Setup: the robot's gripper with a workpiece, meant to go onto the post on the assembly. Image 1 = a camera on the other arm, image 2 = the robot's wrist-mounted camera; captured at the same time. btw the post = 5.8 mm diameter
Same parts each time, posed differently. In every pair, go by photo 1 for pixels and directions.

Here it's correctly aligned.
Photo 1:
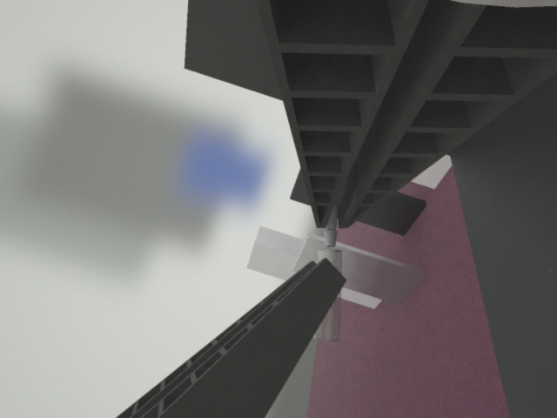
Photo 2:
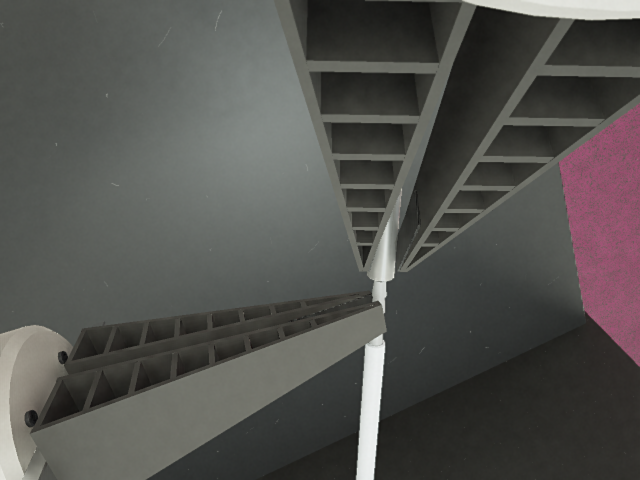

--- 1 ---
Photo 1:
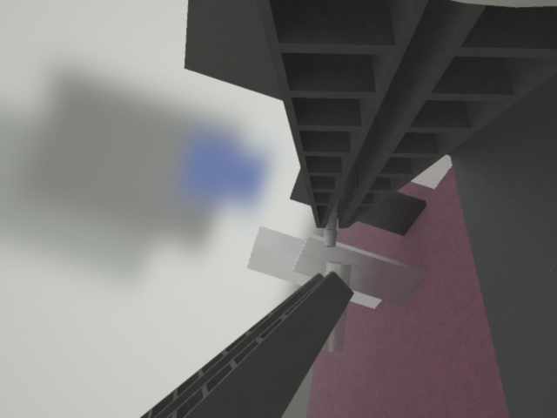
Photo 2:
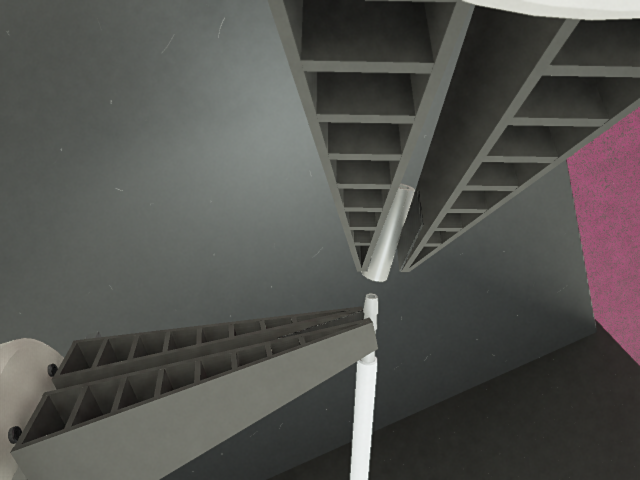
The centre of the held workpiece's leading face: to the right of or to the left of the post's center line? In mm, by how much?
4 mm right
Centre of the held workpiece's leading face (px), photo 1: (339,263)
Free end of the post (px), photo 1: (330,246)
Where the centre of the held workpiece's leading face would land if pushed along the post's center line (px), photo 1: (339,247)
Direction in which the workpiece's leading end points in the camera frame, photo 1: [0.11, -0.99, 0.03]

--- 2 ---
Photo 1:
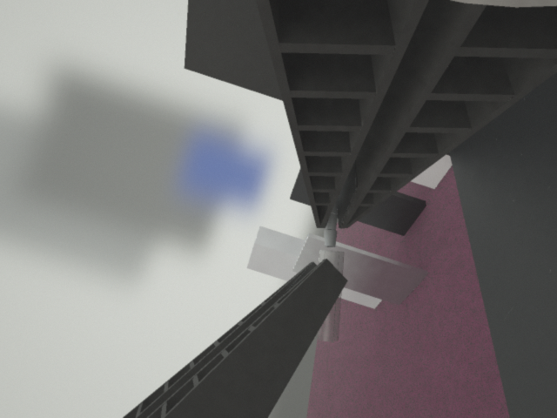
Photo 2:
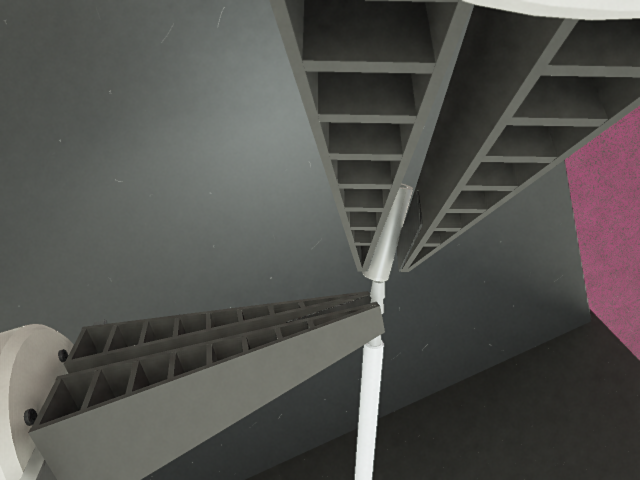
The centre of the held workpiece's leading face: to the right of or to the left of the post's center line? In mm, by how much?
1 mm right
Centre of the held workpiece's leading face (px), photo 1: (331,250)
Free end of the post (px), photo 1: (330,246)
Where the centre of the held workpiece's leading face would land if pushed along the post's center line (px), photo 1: (332,246)
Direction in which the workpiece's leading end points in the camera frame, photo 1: [0.08, -1.00, 0.05]

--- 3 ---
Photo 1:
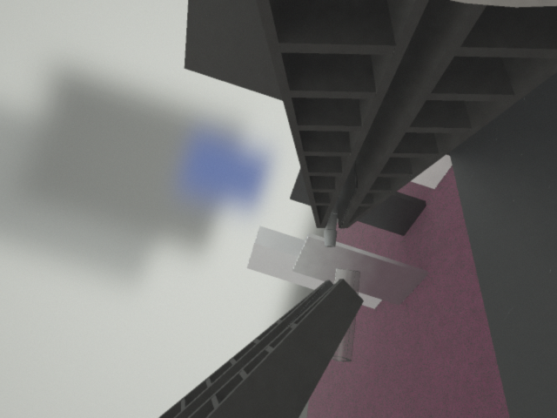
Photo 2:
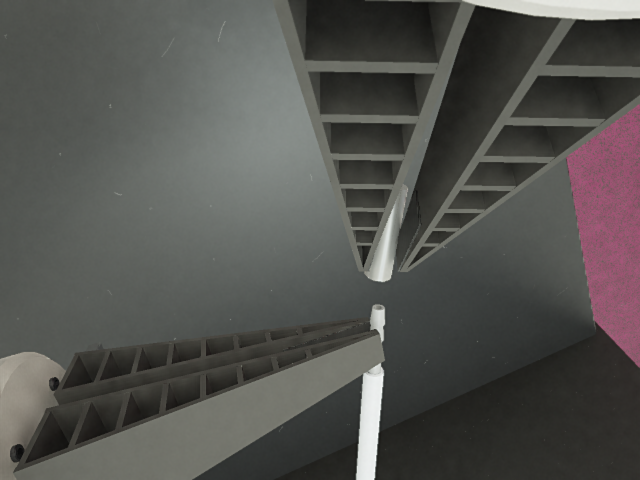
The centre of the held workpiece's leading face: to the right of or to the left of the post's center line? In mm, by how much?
8 mm right
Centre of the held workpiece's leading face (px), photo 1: (348,270)
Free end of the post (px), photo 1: (330,246)
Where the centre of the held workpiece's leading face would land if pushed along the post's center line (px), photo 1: (348,248)
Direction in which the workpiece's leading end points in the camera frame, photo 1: [0.14, -0.98, 0.16]
